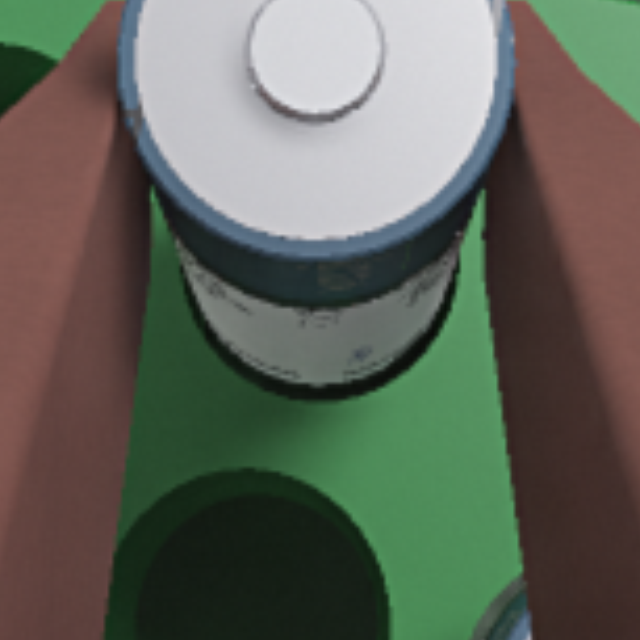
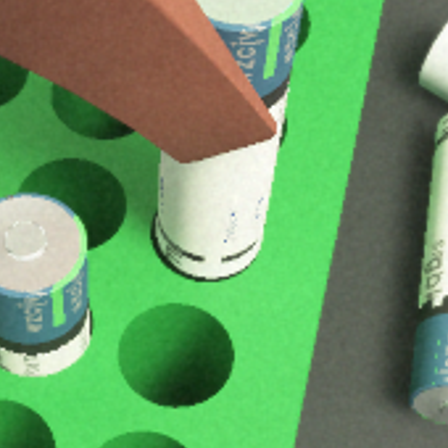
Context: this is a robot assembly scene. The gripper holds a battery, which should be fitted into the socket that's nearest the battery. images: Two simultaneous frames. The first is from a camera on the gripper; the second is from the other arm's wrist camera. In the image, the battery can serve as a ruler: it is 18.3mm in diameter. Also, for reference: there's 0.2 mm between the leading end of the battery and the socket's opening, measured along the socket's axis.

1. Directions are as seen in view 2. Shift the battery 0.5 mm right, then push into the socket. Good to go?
Not yet. That move goes the wrong way. Shift the battery 0.5 mm left. Then slide it straight in.
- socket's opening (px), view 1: [320, 254]
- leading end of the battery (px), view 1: [319, 246]
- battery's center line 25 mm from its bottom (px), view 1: [318, 190]
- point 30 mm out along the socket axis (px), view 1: [320, 186]
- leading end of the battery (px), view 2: [209, 233]
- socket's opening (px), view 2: [206, 233]
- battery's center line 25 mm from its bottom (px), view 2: [218, 149]
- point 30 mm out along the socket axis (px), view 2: [217, 132]
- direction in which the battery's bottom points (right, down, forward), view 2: [-0.07, 0.44, 0.89]
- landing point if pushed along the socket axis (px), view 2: [209, 233]
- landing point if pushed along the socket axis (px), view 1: [319, 246]
